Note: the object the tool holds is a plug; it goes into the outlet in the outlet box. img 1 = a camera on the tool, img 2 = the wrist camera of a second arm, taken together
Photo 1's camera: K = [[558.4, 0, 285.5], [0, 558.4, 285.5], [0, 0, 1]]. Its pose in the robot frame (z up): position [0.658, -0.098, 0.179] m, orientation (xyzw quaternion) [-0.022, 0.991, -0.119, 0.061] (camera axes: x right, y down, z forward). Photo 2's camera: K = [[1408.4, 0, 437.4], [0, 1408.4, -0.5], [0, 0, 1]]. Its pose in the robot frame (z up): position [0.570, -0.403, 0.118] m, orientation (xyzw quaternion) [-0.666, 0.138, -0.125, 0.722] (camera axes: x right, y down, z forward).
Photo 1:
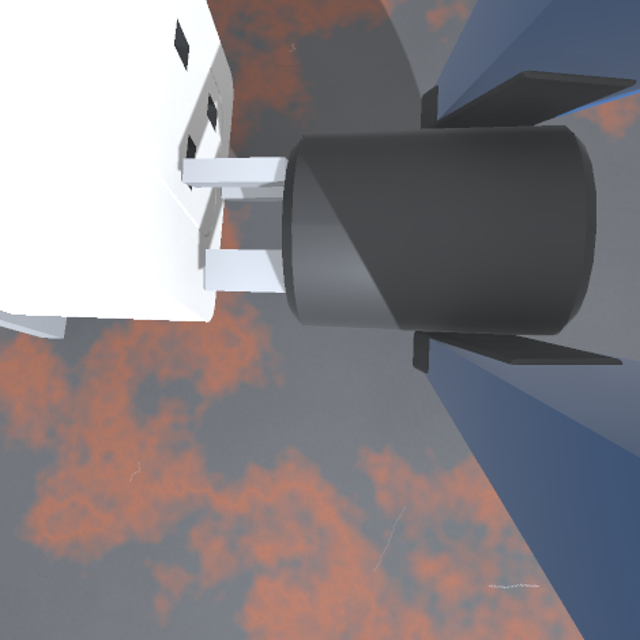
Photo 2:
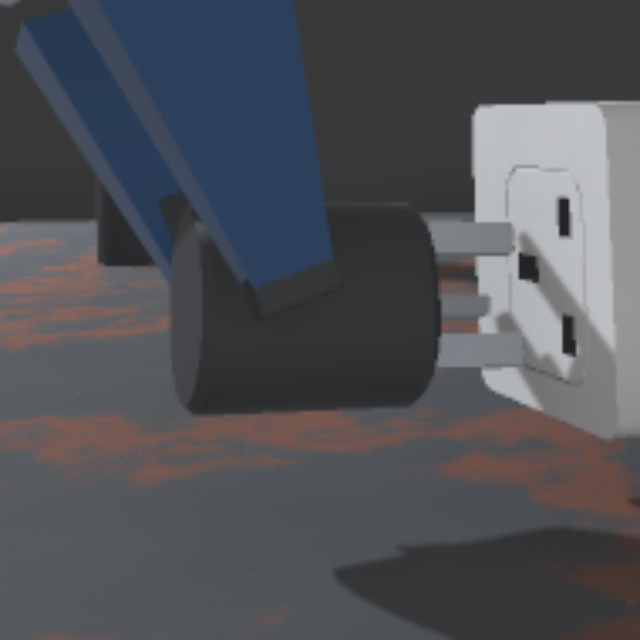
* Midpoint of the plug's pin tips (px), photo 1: (206, 231)
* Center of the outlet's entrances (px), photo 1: (194, 126)
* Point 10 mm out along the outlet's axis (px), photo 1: (245, 126)
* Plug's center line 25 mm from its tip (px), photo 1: (333, 232)
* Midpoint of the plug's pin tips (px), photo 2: (497, 301)
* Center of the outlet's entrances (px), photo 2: (544, 271)
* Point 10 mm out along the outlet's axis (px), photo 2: (497, 275)
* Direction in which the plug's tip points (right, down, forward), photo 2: [0.93, 0.06, 0.35]
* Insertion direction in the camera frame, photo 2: [0.93, 0.00, 0.37]
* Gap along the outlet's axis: 2.2 mm
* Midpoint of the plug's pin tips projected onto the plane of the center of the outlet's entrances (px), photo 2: (507, 300)
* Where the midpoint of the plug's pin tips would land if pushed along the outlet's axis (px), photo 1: (195, 231)
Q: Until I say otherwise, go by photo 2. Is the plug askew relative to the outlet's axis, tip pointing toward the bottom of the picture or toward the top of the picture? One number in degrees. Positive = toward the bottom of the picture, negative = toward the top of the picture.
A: 4
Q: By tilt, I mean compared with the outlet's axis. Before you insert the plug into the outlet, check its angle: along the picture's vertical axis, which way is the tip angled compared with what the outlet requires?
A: Down
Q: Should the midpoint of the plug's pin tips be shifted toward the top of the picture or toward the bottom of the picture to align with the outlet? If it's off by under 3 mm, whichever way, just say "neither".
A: Up
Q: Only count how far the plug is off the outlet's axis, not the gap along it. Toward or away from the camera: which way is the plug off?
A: Away from the camera
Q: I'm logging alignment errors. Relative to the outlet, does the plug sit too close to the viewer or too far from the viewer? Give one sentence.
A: It sits too far from the viewer.
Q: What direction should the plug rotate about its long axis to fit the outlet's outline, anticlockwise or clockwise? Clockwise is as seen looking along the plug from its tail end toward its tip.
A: Clockwise
